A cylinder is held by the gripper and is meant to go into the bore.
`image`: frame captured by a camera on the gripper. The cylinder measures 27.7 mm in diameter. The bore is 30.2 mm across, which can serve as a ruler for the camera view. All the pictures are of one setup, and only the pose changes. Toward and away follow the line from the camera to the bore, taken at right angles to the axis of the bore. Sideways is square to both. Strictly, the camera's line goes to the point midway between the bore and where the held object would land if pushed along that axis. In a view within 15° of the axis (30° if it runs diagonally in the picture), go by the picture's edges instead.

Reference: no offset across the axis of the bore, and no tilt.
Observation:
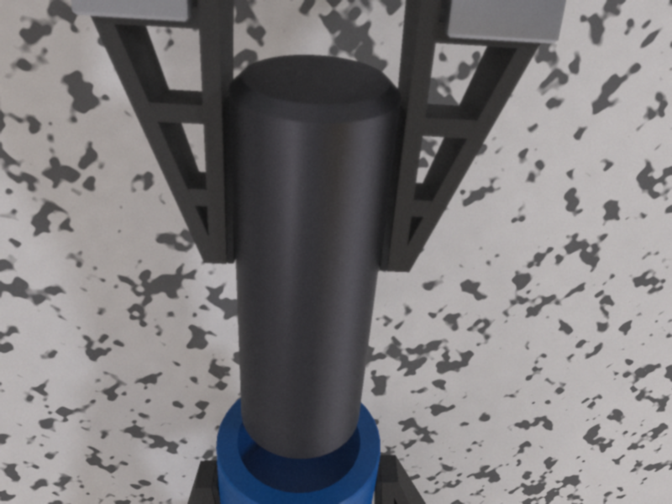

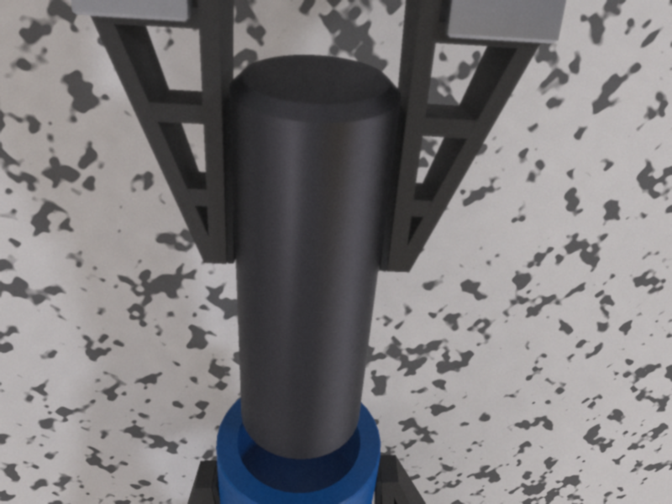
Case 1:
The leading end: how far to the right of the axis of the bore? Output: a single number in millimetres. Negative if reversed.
0
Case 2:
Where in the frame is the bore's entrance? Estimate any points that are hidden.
[299, 437]

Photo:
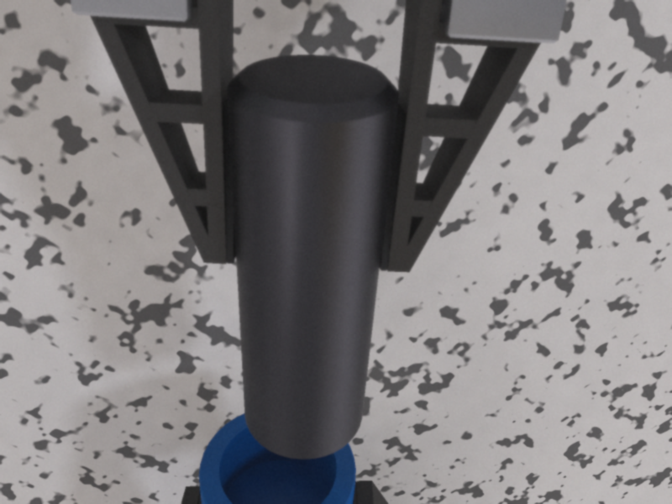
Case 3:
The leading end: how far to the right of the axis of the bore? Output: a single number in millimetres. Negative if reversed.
6
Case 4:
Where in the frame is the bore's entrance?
[278, 465]

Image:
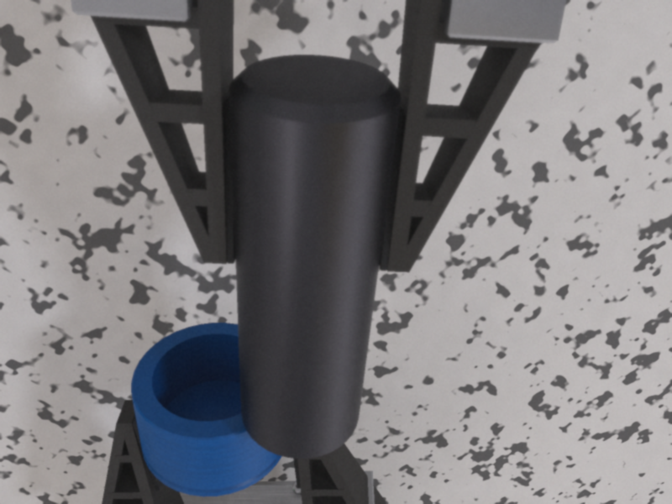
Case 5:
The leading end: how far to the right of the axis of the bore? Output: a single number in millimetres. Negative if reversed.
21
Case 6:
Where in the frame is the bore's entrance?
[212, 374]

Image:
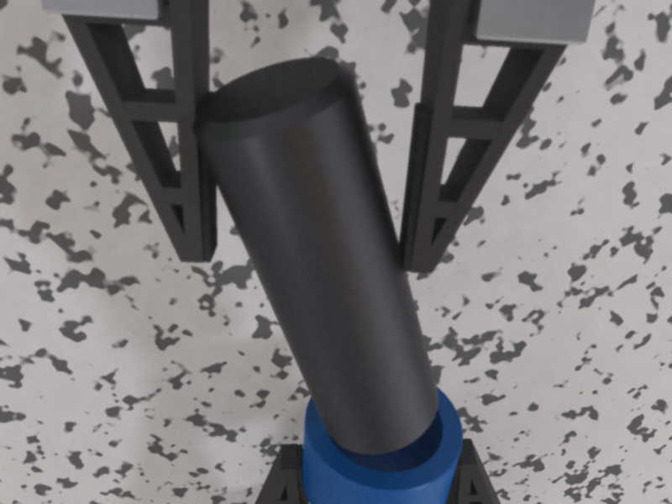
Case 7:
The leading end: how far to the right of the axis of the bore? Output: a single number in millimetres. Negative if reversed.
-1
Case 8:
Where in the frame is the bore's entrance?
[383, 420]

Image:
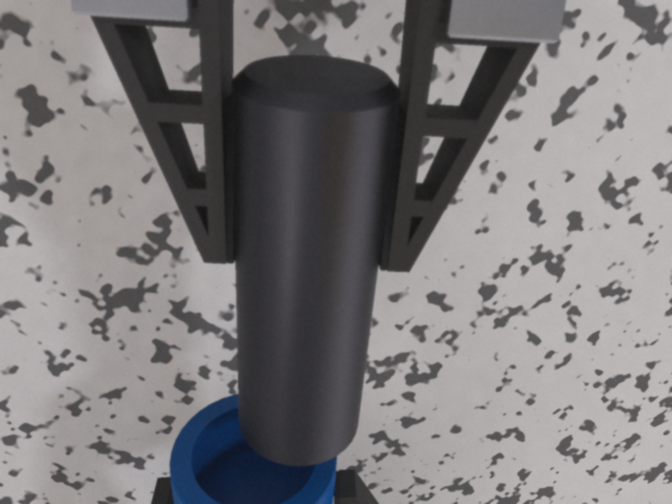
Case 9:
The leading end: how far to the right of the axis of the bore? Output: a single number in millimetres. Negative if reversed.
10
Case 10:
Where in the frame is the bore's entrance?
[254, 453]

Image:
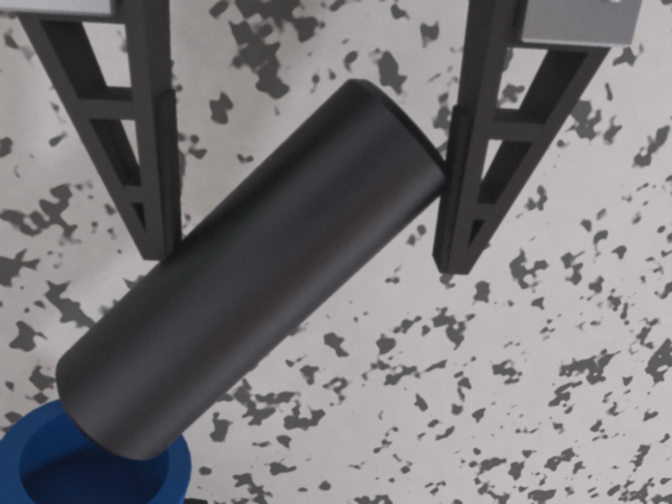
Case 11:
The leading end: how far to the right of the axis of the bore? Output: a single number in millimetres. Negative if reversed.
0
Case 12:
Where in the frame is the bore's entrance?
[97, 459]

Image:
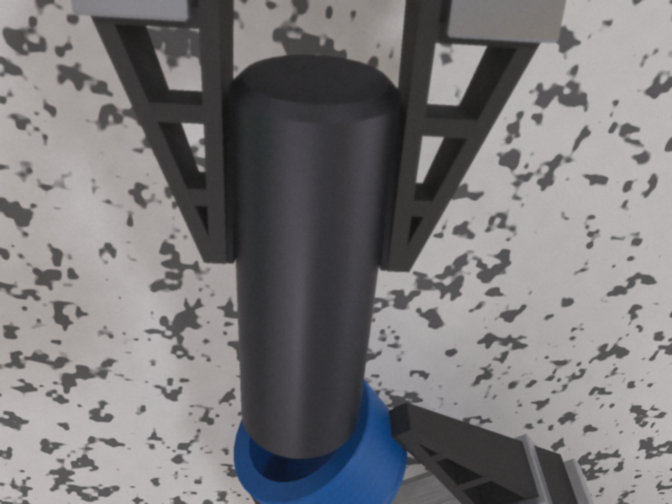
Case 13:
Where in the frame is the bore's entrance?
[298, 424]
